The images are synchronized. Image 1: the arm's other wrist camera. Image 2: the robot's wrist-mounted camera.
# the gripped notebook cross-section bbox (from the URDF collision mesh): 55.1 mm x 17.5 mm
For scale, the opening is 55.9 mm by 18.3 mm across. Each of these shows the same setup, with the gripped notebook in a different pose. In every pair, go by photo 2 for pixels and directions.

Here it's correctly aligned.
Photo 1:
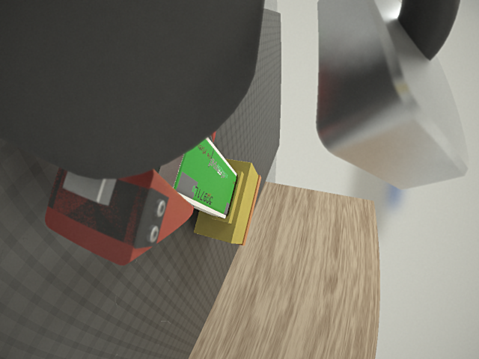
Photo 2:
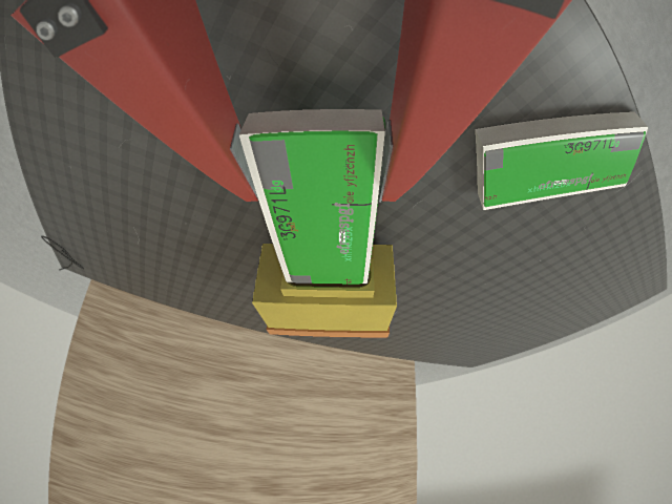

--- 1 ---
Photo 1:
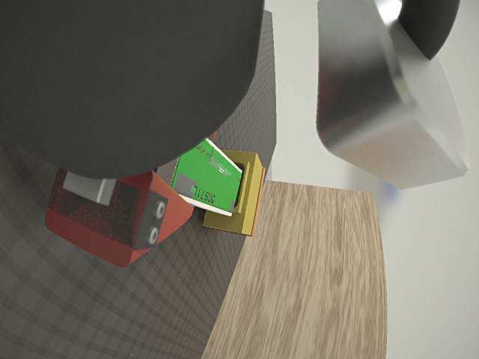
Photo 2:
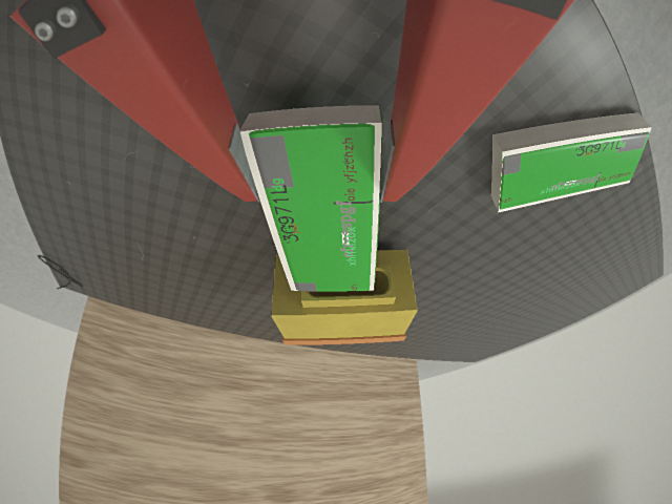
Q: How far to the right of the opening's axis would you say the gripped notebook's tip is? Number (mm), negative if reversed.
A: -9.8

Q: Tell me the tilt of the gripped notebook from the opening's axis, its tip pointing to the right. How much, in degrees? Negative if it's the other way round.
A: 2.2

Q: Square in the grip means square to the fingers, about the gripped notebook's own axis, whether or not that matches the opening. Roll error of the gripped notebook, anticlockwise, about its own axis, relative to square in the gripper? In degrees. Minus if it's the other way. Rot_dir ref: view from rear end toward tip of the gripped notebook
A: -0.1

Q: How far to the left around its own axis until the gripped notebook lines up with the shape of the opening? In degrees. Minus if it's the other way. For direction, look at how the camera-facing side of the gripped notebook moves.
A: -3.3

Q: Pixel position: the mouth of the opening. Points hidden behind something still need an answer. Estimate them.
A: (347, 282)

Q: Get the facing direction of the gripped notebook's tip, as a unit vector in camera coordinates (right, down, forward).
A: [0.07, 0.61, 0.79]
